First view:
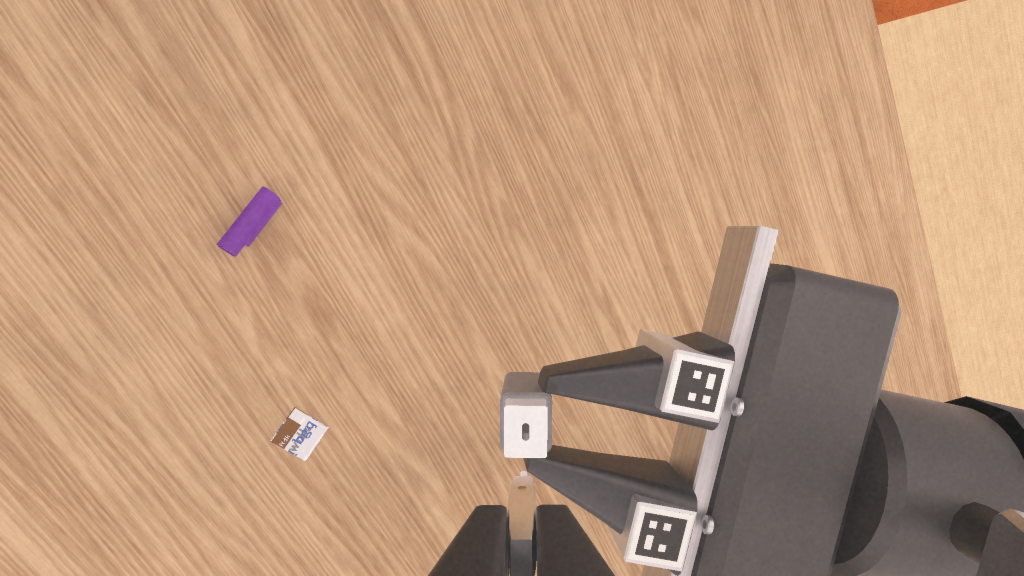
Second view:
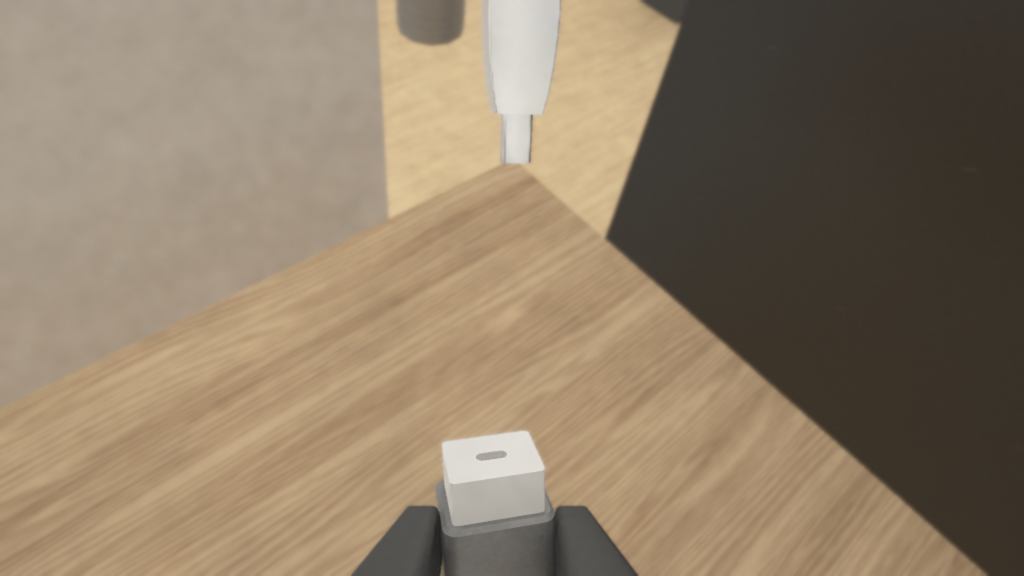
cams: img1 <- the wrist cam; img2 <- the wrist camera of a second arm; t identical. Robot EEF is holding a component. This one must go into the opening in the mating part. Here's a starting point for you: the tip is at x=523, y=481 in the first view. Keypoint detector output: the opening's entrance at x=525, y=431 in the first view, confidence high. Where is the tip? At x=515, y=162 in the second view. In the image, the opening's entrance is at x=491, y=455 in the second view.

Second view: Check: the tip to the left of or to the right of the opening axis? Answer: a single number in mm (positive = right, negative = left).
+4.7
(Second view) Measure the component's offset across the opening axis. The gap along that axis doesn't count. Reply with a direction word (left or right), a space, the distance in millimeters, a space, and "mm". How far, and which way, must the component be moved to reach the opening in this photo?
left 4.7 mm
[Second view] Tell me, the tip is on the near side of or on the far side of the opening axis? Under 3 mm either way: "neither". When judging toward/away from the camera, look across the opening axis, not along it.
neither
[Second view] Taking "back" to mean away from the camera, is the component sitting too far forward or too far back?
too far back
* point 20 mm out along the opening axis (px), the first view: x=524, y=459
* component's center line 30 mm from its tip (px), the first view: x=521, y=550
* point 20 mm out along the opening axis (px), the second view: x=486, y=335
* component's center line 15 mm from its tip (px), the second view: x=519, y=41
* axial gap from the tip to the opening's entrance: 44.3 mm
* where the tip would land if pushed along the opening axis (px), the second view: x=521, y=452
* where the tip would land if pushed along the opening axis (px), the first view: x=526, y=414
